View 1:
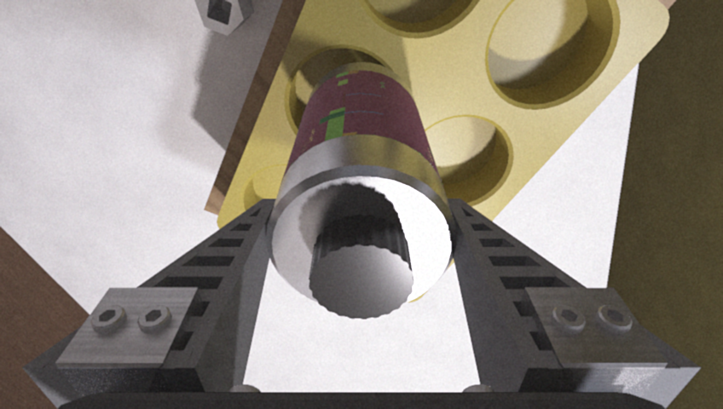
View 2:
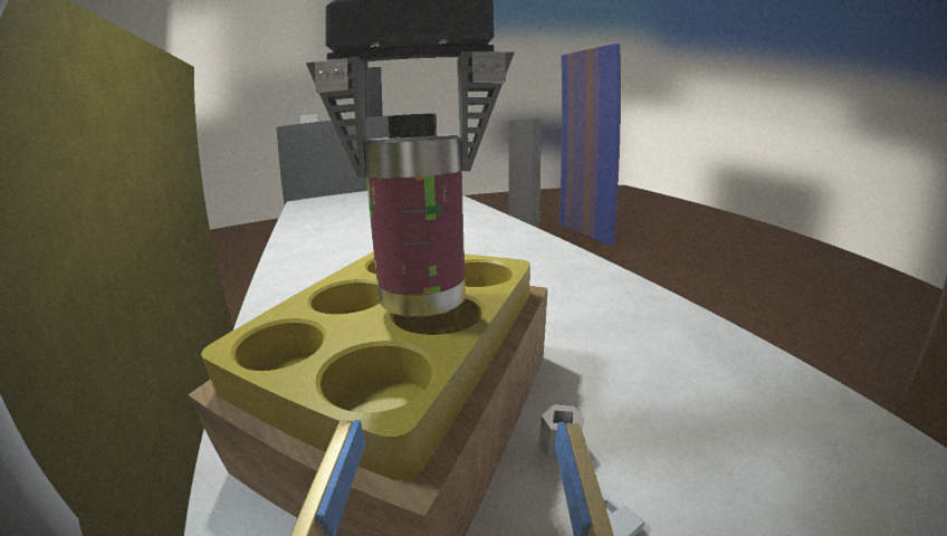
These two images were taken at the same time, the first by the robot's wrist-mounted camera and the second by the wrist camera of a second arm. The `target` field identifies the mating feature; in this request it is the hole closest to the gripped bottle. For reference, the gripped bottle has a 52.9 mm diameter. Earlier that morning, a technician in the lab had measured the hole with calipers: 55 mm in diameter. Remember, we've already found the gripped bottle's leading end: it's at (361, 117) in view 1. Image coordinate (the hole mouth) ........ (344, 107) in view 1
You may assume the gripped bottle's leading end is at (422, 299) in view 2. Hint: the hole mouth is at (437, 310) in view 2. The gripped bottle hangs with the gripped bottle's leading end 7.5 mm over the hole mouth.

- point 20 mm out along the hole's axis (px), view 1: (342, 123)
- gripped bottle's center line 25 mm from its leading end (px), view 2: (419, 260)
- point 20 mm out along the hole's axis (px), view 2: (435, 280)
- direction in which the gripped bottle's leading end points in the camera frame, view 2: [0.02, 0.94, 0.35]
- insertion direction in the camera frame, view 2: [0.02, 0.94, 0.35]
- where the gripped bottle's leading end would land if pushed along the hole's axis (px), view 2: (423, 310)
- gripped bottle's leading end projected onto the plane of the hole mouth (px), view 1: (361, 111)
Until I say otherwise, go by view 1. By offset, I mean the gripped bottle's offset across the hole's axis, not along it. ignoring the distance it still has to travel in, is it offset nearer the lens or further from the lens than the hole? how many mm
further from the lens, 2 mm
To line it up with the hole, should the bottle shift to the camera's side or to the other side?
the camera's side
